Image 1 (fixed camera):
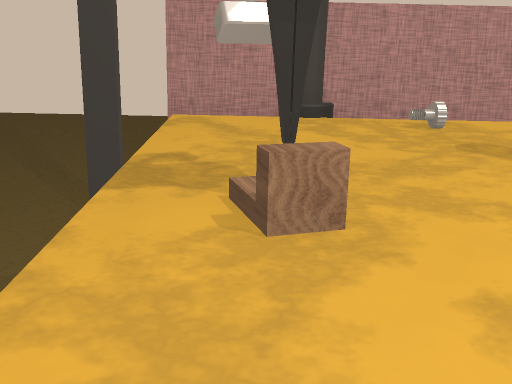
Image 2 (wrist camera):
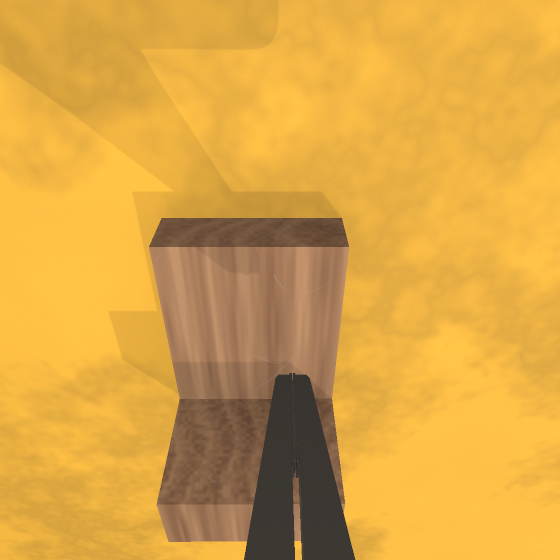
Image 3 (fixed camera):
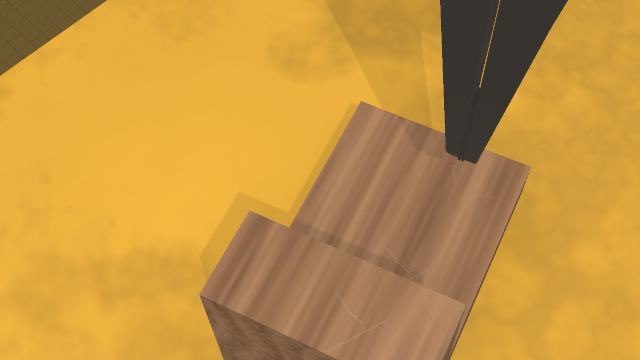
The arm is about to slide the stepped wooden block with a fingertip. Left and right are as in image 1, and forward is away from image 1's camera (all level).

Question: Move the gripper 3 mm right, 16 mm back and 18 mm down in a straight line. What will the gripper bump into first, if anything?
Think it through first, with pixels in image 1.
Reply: Path of the gripper's tip: [288, 143] to [293, 171]
Height above the table: 47 mm to 29 mm
Nothing is in the way.
Answer: Nothing
